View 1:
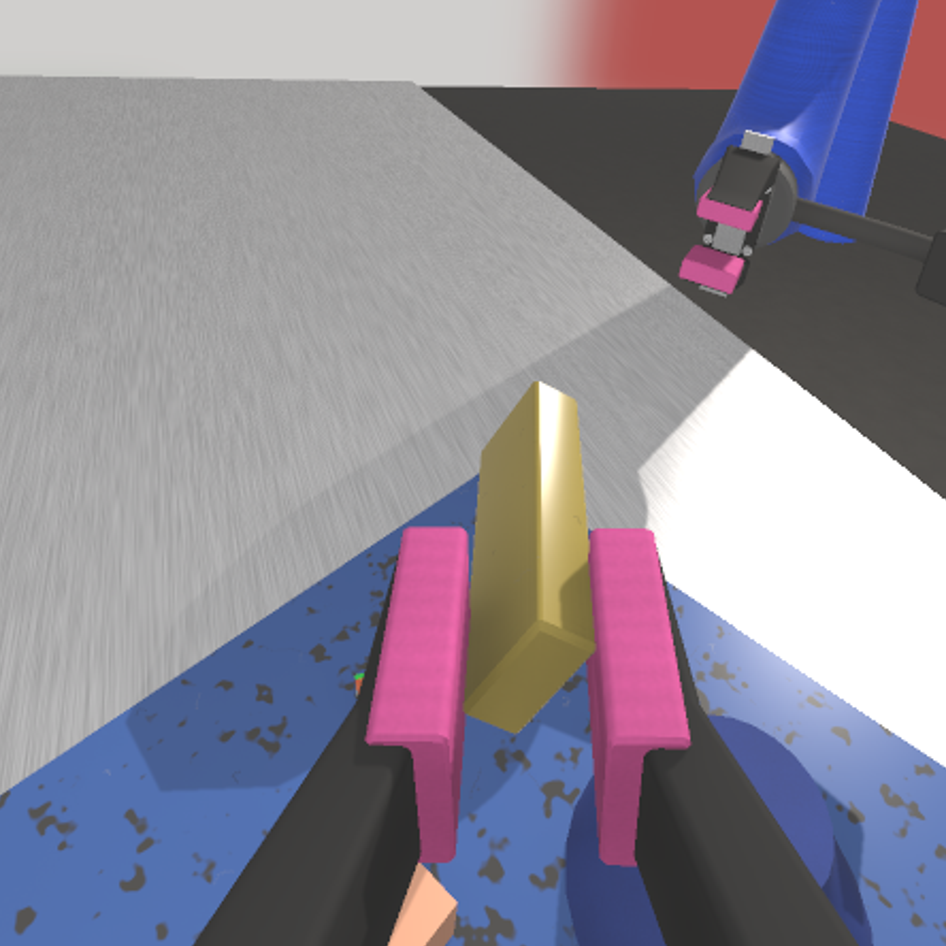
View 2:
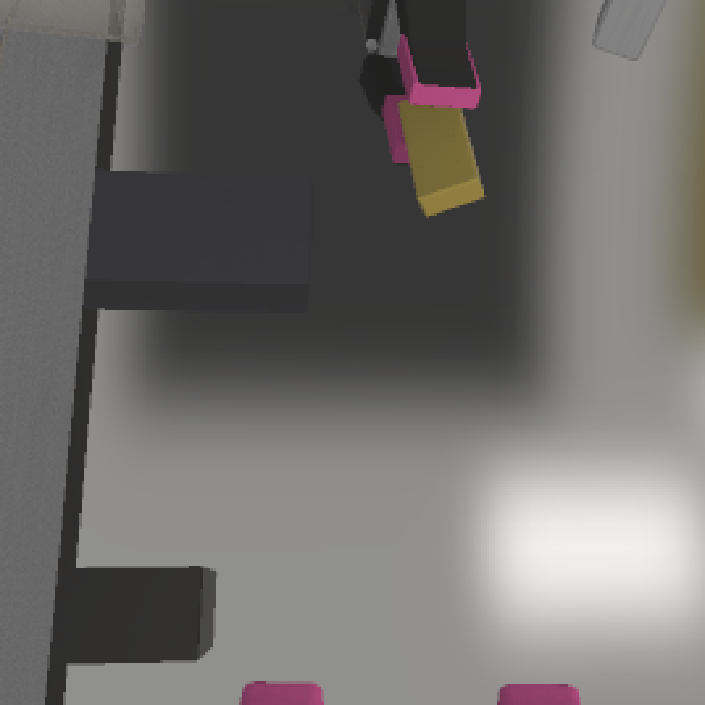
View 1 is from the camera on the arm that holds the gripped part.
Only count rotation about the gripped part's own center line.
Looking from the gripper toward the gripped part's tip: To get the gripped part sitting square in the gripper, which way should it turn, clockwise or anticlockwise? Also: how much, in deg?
Anticlockwise, 31°
